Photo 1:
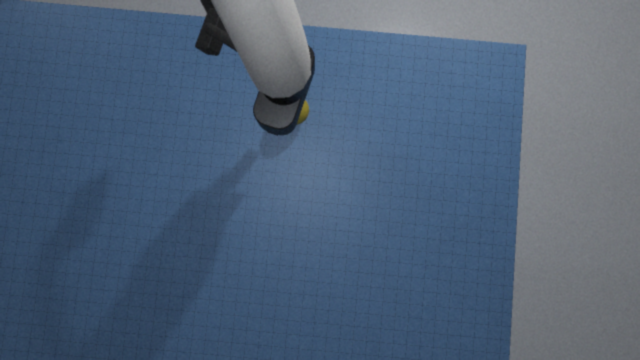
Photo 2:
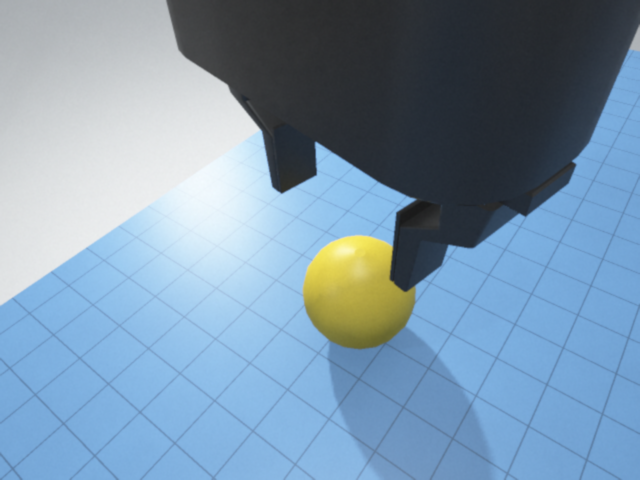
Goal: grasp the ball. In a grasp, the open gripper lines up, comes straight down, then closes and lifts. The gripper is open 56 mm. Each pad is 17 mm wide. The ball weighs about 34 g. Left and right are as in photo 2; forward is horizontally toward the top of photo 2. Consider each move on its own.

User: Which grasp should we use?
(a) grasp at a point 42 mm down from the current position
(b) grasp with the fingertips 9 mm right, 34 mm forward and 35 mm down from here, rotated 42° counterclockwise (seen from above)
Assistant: (a)

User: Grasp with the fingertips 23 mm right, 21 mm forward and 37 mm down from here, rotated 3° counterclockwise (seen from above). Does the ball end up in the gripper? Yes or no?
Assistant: No

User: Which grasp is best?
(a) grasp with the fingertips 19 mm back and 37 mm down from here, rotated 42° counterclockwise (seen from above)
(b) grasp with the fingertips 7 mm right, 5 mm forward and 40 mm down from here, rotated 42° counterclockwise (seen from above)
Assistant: (b)
